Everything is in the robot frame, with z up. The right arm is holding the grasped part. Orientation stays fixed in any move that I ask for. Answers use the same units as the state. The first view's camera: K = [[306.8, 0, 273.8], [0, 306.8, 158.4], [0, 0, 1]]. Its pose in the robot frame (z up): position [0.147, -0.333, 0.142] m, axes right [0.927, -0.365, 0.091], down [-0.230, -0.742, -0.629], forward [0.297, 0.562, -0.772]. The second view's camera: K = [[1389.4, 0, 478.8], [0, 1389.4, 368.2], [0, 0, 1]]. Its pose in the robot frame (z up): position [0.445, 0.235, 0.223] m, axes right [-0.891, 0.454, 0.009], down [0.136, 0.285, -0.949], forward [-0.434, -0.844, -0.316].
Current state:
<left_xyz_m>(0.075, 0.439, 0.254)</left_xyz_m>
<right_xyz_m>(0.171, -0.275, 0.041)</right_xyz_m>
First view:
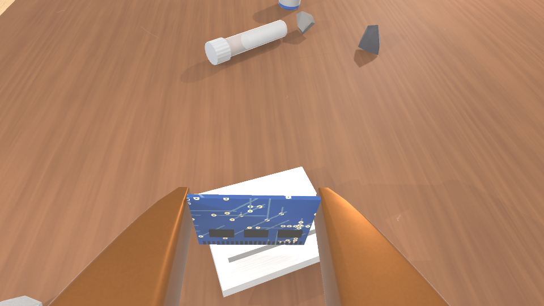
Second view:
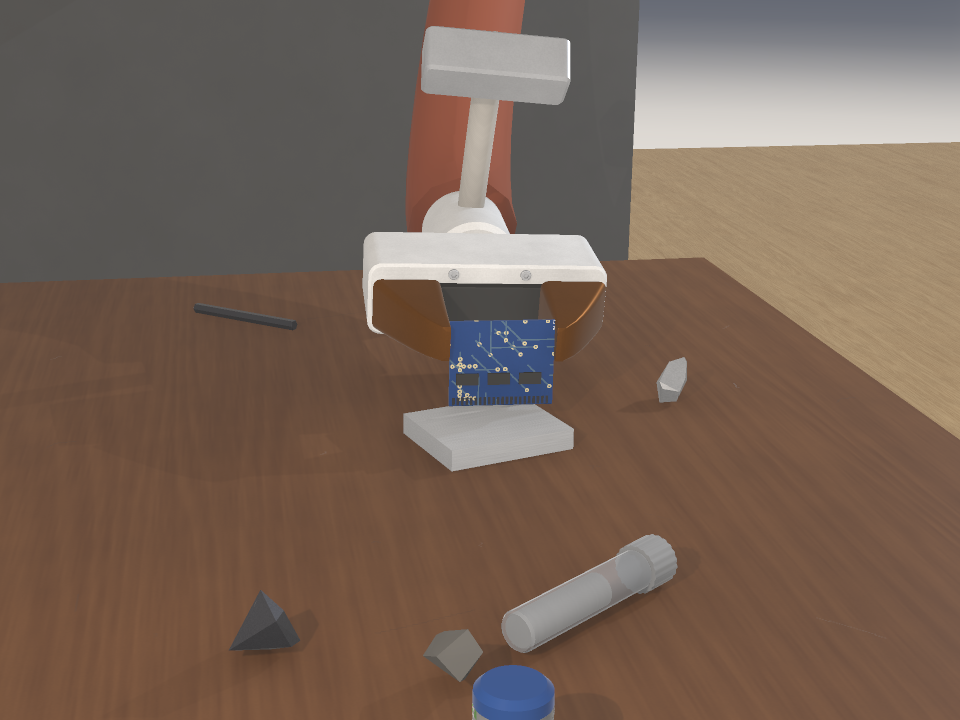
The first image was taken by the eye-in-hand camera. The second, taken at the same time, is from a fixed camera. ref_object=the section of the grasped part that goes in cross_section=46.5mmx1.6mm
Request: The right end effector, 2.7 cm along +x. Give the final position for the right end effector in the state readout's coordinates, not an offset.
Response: (0.198, -0.275, 0.041)
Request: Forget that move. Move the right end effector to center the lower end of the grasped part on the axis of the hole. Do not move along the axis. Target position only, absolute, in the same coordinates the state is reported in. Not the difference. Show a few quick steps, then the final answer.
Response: Now at (0.171, -0.275, 0.041)
Move by (0.012, -0.003, 0.000)
x: 0.171 + 0.012 = 0.183
y: -0.275 - 0.003 = -0.278
z: 0.041 + 0.000 = 0.041
=> (0.183, -0.278, 0.041)
